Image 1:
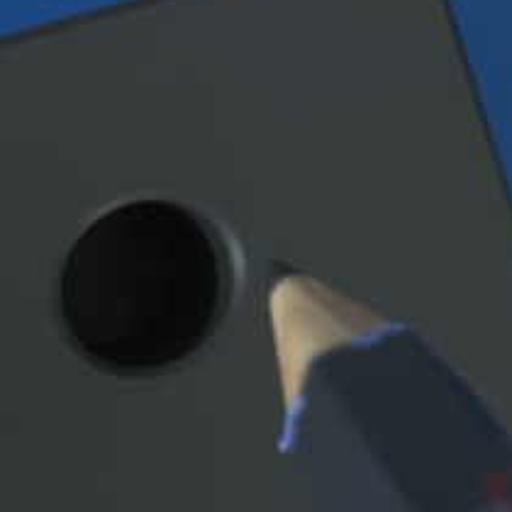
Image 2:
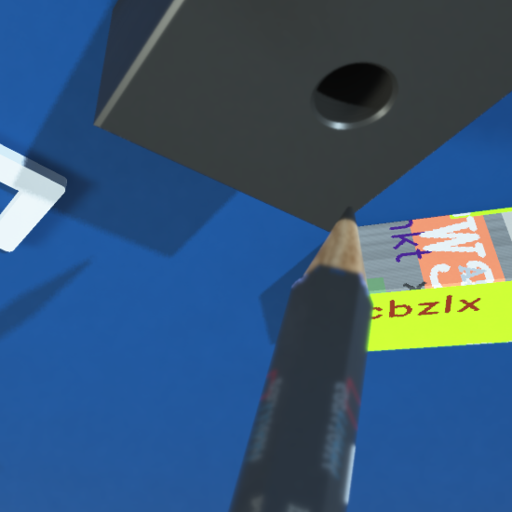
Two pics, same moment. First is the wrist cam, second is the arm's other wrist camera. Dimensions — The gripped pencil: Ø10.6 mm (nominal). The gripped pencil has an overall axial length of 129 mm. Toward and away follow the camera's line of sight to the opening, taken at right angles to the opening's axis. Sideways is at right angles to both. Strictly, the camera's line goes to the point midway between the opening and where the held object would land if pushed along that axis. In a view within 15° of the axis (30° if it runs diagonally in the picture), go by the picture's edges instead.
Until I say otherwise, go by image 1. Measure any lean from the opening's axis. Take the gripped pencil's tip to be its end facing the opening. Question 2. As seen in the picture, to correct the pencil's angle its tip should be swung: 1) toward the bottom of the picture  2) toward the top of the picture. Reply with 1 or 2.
1

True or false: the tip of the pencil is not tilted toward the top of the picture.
False

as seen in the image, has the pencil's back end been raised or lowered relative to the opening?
it's been lowered.

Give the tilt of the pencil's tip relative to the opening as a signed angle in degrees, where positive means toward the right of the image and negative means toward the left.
-4°

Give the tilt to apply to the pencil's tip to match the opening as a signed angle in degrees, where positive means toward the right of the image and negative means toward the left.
+4°

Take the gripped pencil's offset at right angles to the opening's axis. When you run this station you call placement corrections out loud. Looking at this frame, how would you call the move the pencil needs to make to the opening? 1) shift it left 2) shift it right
1

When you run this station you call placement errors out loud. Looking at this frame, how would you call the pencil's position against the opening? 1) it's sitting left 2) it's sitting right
2

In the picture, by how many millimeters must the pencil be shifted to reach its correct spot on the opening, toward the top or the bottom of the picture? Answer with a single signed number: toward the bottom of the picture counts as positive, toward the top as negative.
+2 mm

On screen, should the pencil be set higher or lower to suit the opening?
lower
